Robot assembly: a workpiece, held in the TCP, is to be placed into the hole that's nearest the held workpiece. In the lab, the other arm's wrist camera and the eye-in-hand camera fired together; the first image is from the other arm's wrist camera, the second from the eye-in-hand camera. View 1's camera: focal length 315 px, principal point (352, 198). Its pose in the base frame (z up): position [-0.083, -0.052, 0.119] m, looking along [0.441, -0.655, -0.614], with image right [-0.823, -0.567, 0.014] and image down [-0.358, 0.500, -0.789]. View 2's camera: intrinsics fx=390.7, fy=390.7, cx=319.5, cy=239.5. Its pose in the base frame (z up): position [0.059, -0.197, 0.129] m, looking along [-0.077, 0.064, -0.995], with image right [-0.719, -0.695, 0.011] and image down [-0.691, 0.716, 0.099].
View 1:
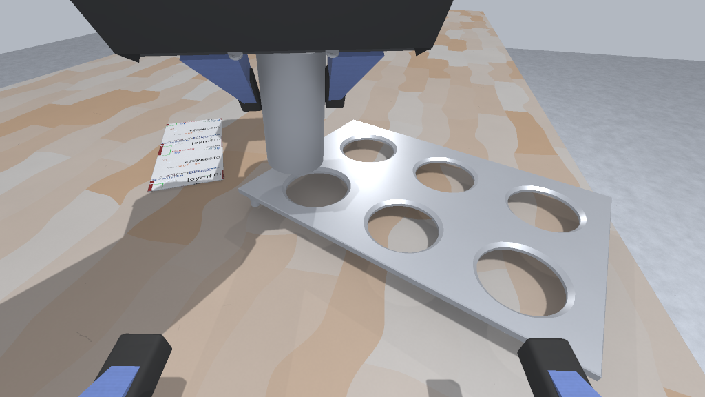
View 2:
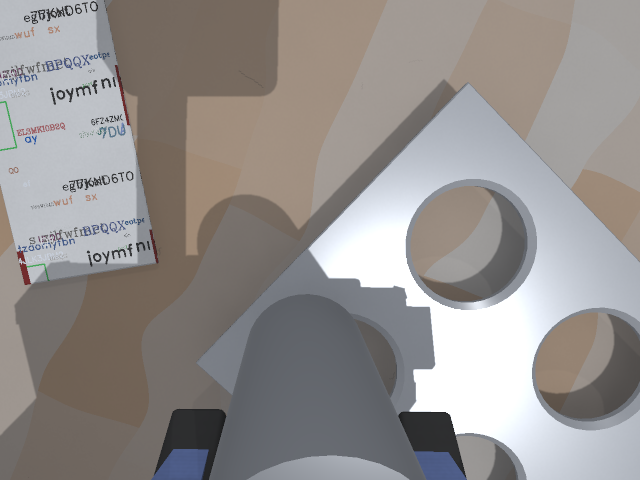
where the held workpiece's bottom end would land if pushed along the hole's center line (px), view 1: (297, 174)
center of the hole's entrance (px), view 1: (316, 185)
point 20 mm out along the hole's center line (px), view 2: (345, 409)
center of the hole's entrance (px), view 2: (340, 375)
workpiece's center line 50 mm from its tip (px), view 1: (292, 70)

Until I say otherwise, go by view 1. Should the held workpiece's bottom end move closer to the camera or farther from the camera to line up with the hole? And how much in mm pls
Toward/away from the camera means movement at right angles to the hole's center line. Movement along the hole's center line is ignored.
closer, 13 mm

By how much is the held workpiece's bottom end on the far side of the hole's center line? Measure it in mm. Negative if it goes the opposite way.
13

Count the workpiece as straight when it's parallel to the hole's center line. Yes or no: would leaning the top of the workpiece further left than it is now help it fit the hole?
yes

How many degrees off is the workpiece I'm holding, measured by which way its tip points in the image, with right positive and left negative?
-3°
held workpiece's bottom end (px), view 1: (295, 158)
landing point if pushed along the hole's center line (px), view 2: (306, 335)
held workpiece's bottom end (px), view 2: (305, 350)
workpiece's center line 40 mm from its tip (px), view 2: (312, 449)

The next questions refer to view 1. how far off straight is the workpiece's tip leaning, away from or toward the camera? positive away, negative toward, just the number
+3°

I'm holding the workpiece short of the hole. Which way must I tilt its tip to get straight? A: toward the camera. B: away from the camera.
A
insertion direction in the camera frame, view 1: [-0.01, 0.79, 0.61]
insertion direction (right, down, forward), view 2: [-0.01, -0.10, 0.99]
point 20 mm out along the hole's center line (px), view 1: (314, 155)
